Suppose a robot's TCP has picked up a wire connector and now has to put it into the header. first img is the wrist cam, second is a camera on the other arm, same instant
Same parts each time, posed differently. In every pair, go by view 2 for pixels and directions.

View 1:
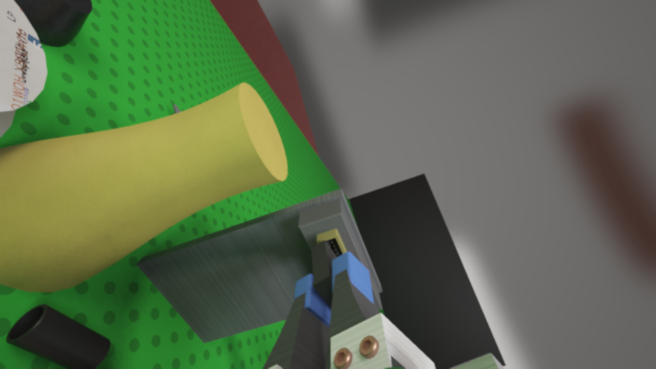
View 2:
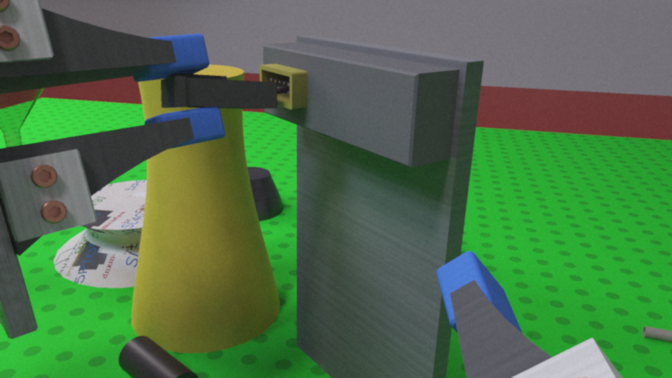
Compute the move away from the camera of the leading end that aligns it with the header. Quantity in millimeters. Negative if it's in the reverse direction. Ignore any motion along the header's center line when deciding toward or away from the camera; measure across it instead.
-2.1
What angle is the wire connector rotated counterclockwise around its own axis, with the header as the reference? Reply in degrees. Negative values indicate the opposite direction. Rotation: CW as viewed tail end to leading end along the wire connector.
12
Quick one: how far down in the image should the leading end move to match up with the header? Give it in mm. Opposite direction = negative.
-2.6
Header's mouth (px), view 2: [275, 86]
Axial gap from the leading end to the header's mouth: 2.3 mm

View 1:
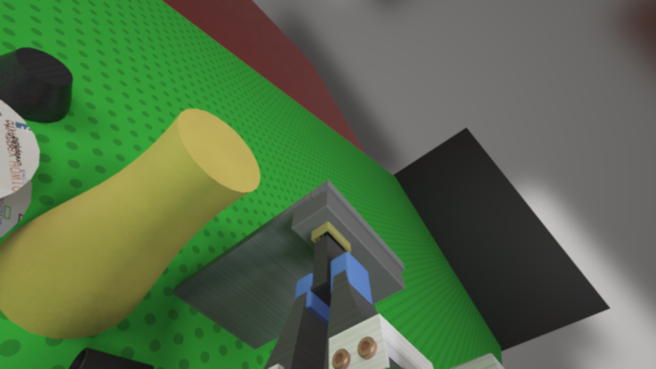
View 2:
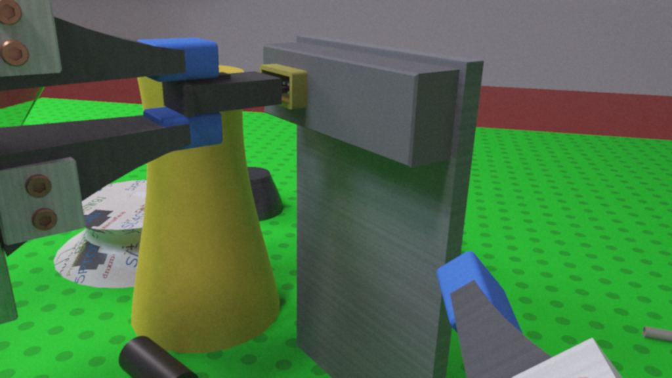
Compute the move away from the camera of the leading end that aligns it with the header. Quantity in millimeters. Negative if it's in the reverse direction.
0.0
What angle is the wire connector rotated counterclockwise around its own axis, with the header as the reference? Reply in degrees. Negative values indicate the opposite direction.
0
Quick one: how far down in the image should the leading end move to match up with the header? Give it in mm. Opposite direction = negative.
0.0
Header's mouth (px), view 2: [275, 86]
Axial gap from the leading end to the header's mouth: 2.3 mm

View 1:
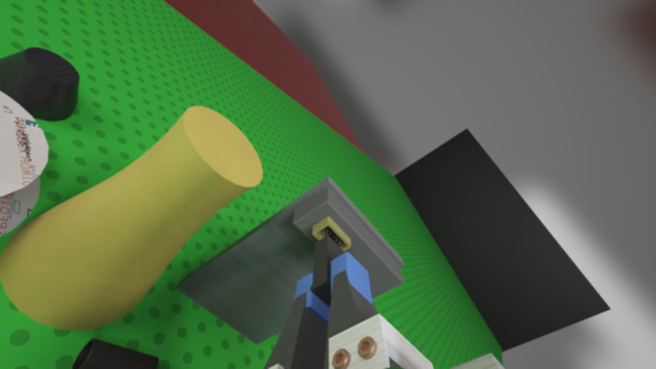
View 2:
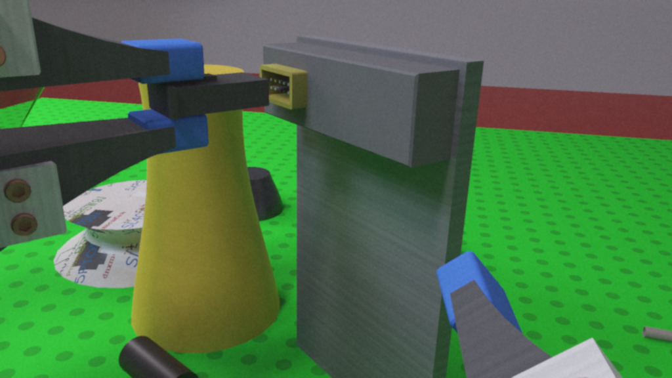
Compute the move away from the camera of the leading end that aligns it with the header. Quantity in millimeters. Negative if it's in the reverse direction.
-0.1
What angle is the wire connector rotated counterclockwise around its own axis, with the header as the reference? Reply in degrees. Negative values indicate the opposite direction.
0
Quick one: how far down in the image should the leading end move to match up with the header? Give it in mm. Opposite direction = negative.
0.0
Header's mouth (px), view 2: [275, 86]
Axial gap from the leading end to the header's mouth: 6.5 mm

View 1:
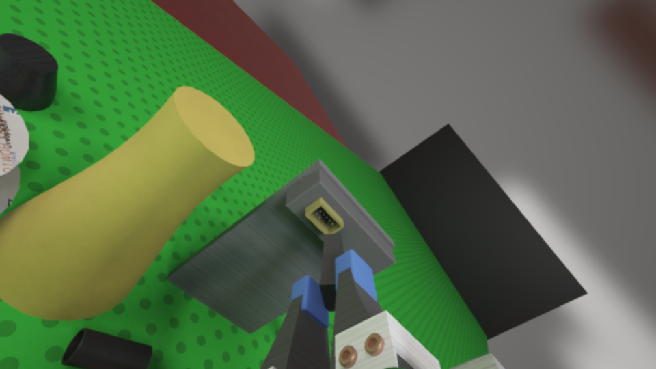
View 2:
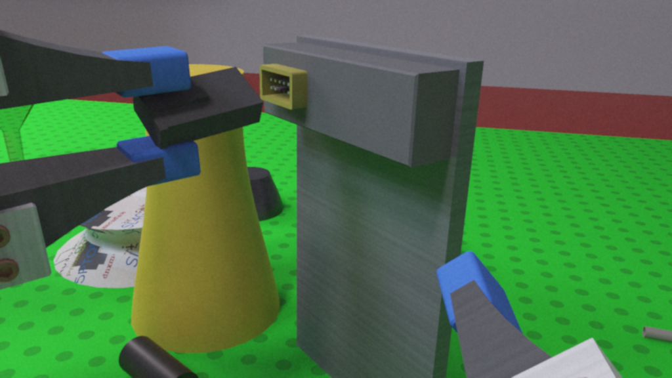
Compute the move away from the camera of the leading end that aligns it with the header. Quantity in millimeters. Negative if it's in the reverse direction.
6.7
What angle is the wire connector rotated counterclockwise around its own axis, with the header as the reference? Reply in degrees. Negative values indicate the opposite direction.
-30
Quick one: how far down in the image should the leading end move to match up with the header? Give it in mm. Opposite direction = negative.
-1.4
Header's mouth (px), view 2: [275, 86]
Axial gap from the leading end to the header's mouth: 12.8 mm

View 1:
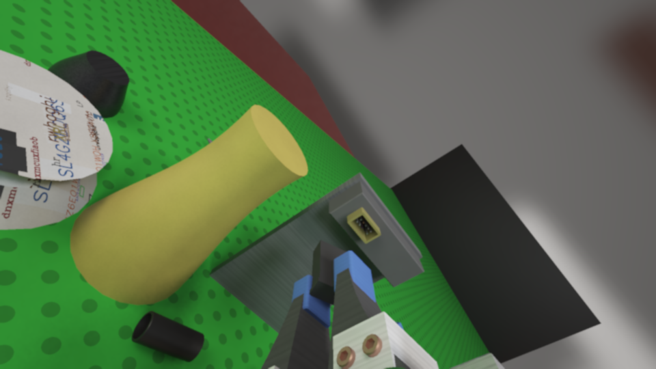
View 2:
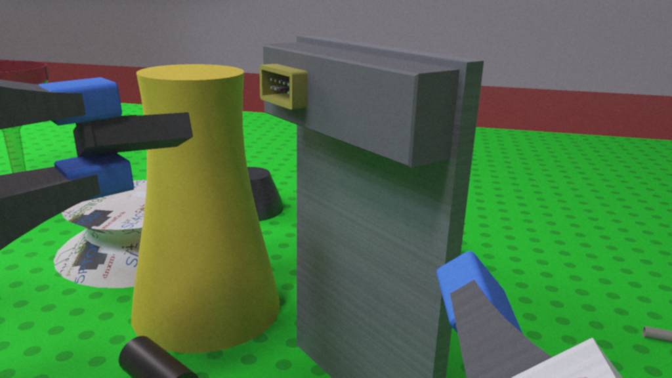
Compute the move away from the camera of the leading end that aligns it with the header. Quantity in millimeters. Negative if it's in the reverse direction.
-16.6
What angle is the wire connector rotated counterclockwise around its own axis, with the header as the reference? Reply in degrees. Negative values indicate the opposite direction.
25
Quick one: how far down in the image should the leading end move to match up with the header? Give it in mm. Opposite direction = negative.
-9.7
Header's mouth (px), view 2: [275, 86]
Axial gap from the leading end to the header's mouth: 24.5 mm
